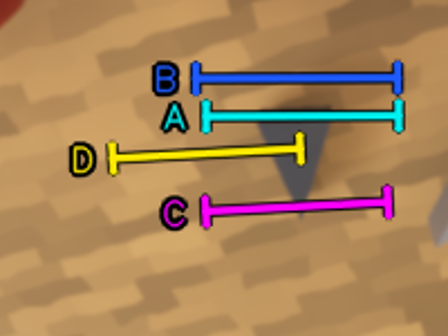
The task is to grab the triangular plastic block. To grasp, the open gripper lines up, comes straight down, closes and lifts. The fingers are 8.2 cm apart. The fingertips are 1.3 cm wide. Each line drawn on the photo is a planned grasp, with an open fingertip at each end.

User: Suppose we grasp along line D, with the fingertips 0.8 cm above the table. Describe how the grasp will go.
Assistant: A finger hits the triangular plastic block on the way in.
